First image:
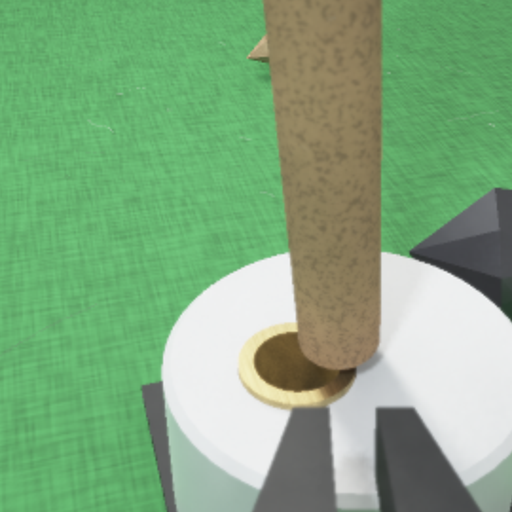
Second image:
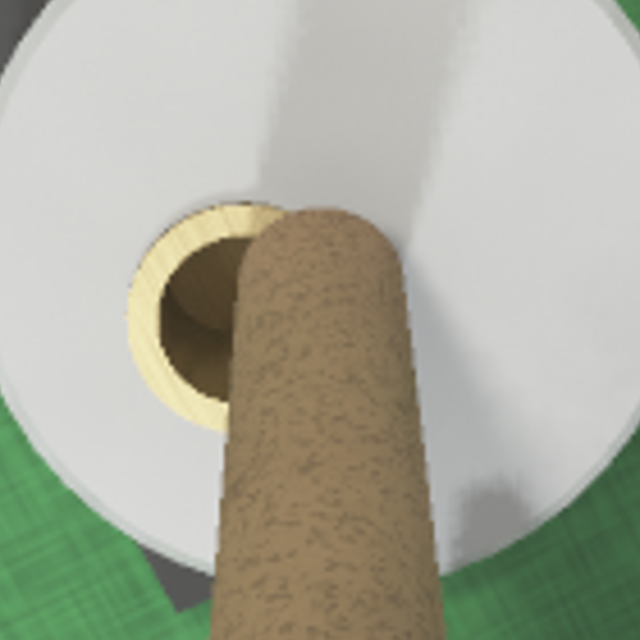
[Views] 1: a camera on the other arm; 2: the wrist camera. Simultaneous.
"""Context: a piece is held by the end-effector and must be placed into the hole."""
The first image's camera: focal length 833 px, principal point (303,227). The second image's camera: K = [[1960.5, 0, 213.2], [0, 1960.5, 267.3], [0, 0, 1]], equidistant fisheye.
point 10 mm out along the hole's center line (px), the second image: (245,342)
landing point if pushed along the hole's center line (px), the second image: (319,275)
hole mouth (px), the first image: (297,360)
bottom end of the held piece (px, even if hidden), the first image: (339,339)
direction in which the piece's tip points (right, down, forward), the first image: [0.06, 0.72, 0.69]
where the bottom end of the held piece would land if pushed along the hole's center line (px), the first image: (338,349)
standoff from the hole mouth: 3 mm
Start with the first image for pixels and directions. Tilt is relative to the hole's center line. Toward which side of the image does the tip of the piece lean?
Right
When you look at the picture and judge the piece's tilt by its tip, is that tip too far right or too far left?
The tip is too far right.
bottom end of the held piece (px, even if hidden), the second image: (321,281)
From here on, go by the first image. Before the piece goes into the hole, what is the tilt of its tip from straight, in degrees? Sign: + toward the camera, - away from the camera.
-11°
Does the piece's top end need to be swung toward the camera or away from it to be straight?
The top end needs to be swung away from the camera.
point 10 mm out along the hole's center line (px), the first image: (298,322)
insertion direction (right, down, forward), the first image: [-0.02, 0.83, 0.55]
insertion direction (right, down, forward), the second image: [0.00, -0.19, 0.98]
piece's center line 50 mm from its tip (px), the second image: (325,526)
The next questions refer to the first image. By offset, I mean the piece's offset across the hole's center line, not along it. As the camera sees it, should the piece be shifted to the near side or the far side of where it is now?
the near side
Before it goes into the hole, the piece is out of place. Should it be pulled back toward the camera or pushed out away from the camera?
Pulled back
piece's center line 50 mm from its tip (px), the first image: (329,146)
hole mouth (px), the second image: (243,320)
